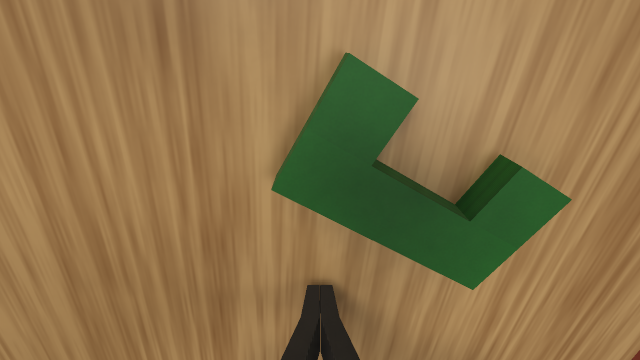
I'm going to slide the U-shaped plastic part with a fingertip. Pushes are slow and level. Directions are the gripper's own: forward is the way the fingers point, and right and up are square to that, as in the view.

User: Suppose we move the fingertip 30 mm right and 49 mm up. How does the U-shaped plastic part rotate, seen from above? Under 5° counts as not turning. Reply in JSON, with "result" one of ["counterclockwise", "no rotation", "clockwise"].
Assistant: {"result": "no rotation"}
